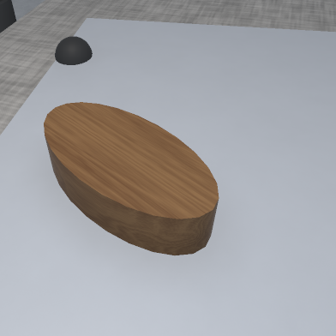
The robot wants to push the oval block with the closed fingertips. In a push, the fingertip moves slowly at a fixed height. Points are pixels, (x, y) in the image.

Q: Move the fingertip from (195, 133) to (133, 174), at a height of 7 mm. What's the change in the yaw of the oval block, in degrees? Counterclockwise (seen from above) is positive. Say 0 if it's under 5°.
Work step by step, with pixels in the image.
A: In the image, it goes mostly left.
The center of mass is at (122, 169). Projected to the push's height, it's at (123, 182).
The push's line passes through the center of mass.
Pushing left, through the center of mass, slides it with almost no turn.
Answer: 0
